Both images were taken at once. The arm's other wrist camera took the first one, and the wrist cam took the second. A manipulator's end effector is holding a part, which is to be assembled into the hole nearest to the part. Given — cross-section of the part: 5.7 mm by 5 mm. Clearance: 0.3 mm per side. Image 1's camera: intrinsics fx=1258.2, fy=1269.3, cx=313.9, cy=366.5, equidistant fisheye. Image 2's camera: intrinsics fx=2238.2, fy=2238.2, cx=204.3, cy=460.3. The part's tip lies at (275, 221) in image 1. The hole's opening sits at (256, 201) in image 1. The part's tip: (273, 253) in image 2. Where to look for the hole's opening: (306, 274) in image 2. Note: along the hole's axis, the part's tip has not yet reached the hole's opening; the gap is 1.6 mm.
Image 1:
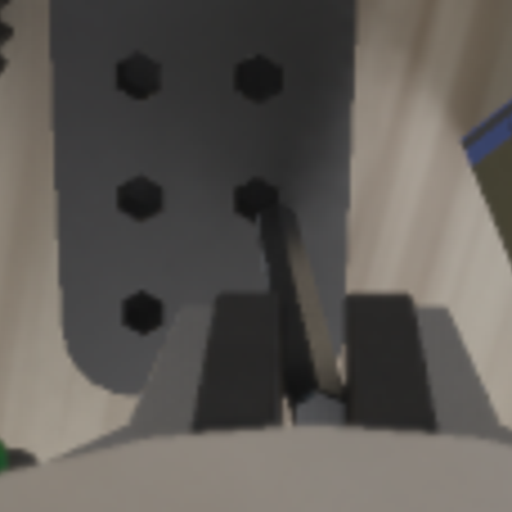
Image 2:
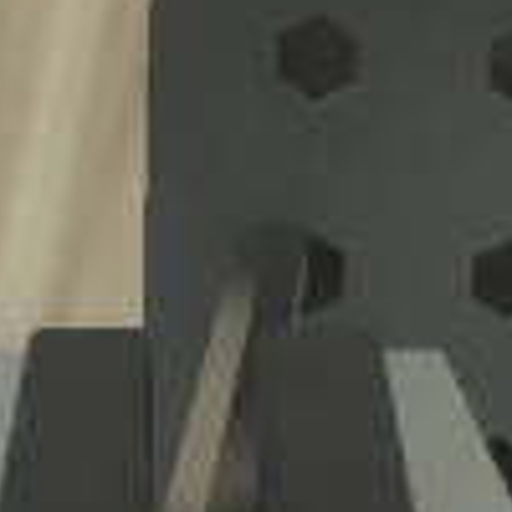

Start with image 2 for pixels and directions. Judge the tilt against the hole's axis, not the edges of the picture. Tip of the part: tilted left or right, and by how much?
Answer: Right by 6°
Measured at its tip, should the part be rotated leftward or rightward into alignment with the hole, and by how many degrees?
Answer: Leftward, 6°
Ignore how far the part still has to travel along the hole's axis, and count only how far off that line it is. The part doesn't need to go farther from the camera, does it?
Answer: Yes, it does.
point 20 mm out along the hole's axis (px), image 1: (248, 254)
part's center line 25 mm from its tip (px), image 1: (292, 295)
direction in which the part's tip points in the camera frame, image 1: [-0.10, -0.43, 0.90]
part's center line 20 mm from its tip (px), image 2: (250, 355)
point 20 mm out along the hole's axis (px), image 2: (319, 379)
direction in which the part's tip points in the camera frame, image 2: [0.10, -0.42, 0.90]
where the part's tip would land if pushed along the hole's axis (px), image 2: (272, 245)
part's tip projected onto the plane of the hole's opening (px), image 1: (276, 217)
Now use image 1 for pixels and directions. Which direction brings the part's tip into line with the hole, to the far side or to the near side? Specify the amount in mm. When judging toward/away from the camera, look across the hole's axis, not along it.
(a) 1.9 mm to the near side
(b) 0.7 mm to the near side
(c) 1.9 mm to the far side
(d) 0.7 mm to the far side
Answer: a
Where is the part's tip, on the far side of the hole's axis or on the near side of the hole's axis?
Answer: far side
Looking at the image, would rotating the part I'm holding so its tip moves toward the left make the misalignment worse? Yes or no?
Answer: Yes
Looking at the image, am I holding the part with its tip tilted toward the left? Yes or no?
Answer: Yes
